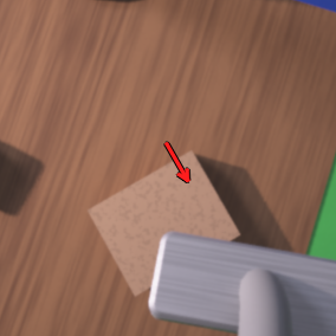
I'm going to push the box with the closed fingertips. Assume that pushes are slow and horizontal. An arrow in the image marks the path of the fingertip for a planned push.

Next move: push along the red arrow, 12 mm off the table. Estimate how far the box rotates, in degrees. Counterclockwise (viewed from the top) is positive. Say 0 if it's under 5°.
-20
